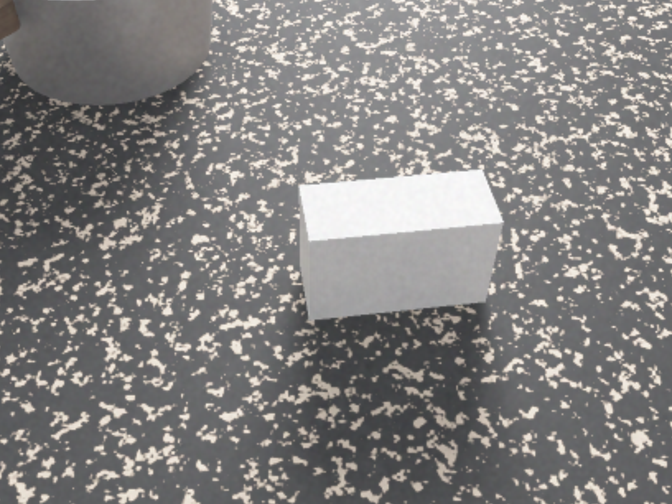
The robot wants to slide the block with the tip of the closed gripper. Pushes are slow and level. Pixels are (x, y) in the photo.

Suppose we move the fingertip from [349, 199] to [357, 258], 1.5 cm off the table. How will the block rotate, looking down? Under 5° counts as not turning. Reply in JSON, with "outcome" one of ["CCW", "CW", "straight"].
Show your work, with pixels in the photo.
In the photo, it goes mostly down.
The center of mass is at [395, 245]. Projected to the push's height, it's at [393, 257].
The push's line passes left of the center of mass.
Pushing down, left of the center of mass, turns it counterclockwise.
Answer: {"outcome": "CCW"}
